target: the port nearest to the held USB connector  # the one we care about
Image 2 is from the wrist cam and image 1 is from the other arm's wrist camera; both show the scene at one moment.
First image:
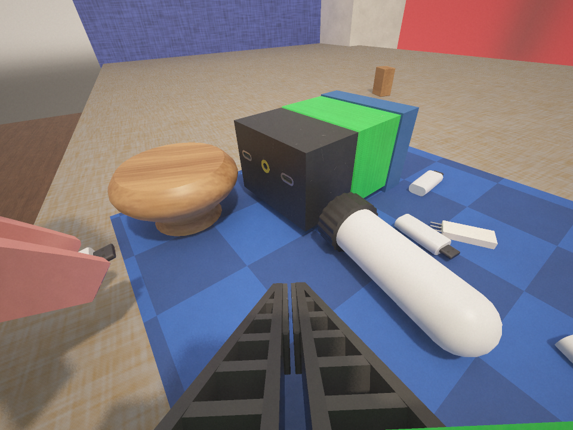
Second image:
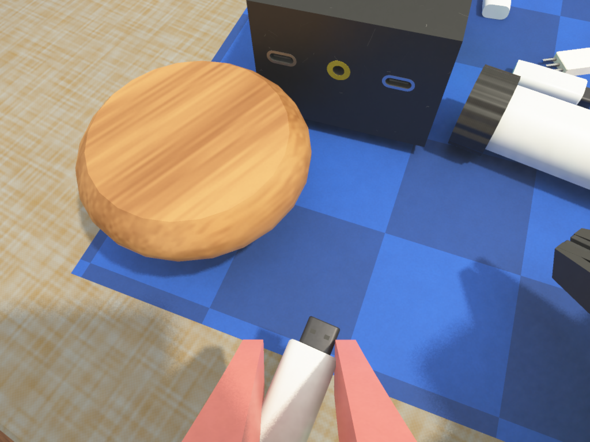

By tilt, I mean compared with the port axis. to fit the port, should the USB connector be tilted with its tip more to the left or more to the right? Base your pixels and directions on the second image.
left
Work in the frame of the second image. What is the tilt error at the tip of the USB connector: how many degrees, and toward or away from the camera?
10° toward the camera
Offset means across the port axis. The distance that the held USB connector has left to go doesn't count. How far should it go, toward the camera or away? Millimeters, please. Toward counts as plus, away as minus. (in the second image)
-2.7 mm
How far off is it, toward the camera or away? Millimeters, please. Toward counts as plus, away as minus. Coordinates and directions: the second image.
+2.7 mm
